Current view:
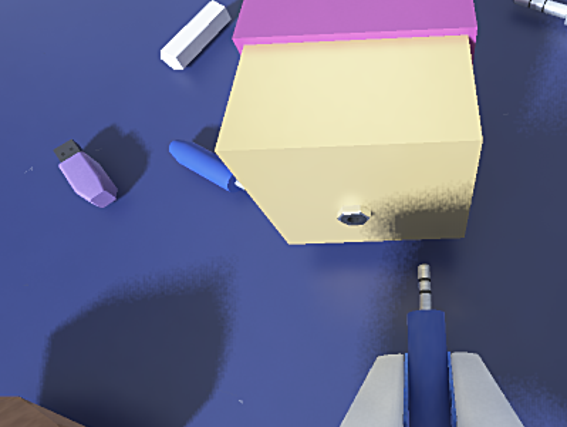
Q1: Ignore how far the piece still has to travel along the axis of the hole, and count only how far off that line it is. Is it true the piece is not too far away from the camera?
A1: No
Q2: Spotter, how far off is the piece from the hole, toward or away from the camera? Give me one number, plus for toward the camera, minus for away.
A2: -8.7 mm
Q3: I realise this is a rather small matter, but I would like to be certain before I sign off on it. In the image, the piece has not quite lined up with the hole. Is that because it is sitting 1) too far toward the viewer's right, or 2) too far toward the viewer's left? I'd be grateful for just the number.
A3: 1
